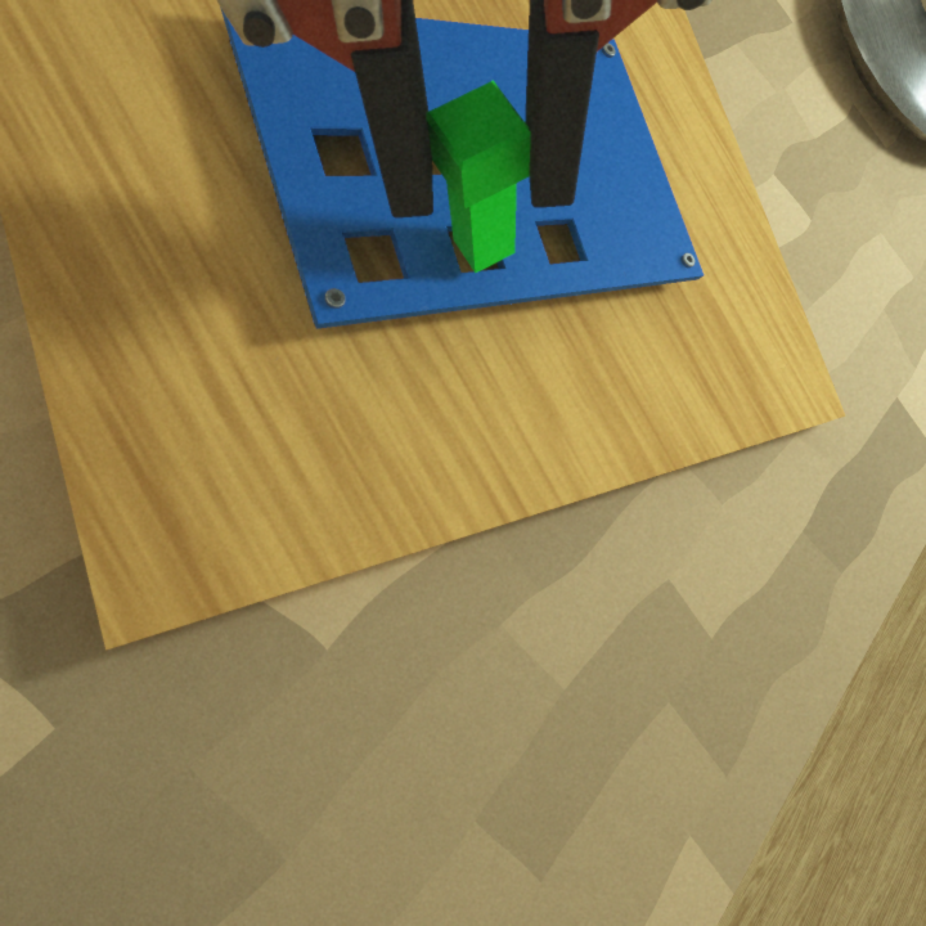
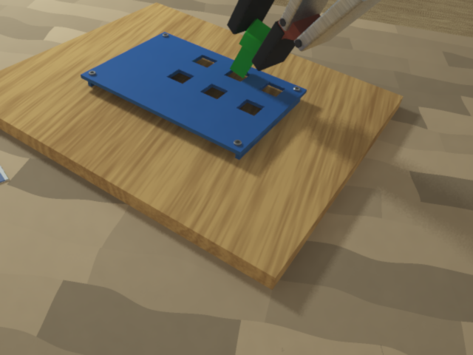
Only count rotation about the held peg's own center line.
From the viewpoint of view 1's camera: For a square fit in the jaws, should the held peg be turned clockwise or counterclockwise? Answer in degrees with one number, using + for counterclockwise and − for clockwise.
-27
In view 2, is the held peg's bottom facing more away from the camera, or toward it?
Away
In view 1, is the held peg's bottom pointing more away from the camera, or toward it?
Away
